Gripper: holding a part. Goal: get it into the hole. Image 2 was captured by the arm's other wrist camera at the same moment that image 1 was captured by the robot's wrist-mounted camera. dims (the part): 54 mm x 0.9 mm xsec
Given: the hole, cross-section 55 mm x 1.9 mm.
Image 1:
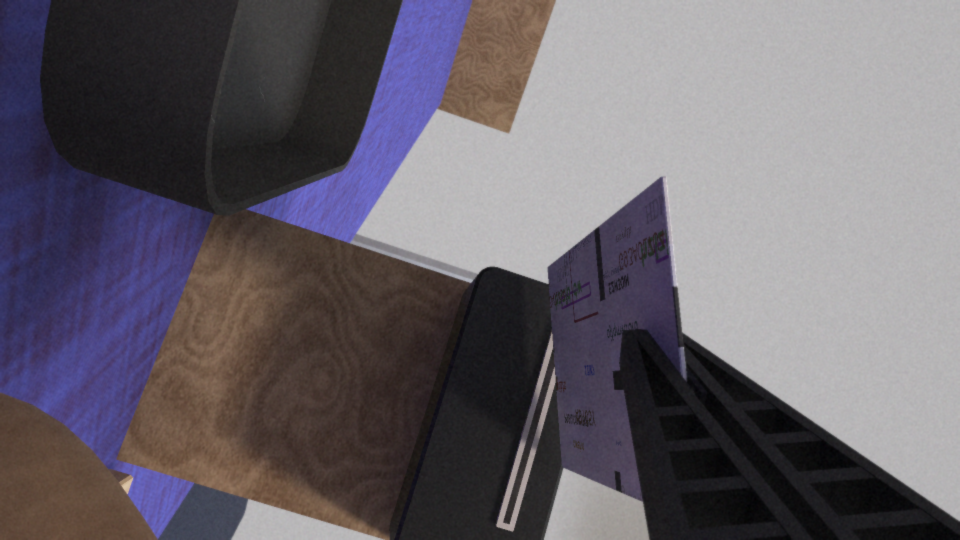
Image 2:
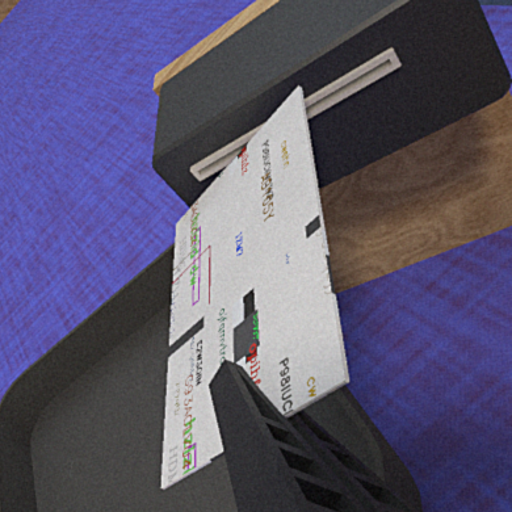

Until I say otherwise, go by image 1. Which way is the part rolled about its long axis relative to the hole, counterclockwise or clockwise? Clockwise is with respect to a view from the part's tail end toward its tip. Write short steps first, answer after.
Across its tip, its midline runs from [549, 272] to [563, 461]
Matched to the hole, that would run from [580, 276] to [529, 457]
So it's rolled about 20° counterclockwise
So: Counterclockwise

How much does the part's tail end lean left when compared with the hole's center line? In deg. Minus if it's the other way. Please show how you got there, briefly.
Tip at [555, 364]
50 mm back along its center line: [611, 355]
If it were straight, that would be at [612, 355]
The difference has a component of 1.6 px left
At about 4.74 px/mm, that's 1.6 / 4.74 = 0.3 mm
Its tail end leans asin(0.3 / 50) = 0° that way
So: 0

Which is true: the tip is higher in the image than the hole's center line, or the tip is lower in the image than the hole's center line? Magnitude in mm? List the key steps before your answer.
Tip at [555, 364], hole at [534, 422]
Gap along the axis ≈ 4.4 mm
Pushed straight in, it lands at [552, 365]
Its miss has a component of 57.1 px up in the image
Scale that way ≈ 3.68 px/mm
Offset = 57.1 / 3.68 = 15.5 mm
So: 15.5 mm higher

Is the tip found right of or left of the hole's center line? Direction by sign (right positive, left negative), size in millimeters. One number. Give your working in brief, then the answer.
Tip at [555, 364], hole at [534, 422]
Gap along the axis ≈ 4.4 mm
Pushed straight in, it lands at [552, 365]
Its miss has a component of 18.1 px right
Scale that way ≈ 3.55 px/mm
Offset = 18.1 / 3.55 = 5.1 mm
So: 5.1
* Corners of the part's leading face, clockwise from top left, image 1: [547, 272], [550, 272], [564, 461], [561, 461]
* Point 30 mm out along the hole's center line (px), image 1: [561, 428]
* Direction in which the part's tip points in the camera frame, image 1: [-0.12, 0.17, 0.98]
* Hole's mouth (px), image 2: [285, 123]
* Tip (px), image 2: [231, 163]
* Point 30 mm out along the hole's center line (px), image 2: [294, 196]
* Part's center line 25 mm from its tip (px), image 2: [233, 224]
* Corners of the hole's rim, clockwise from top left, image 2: [198, 170], [387, 59], [390, 65], [202, 174]
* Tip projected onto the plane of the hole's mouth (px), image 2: [231, 153]
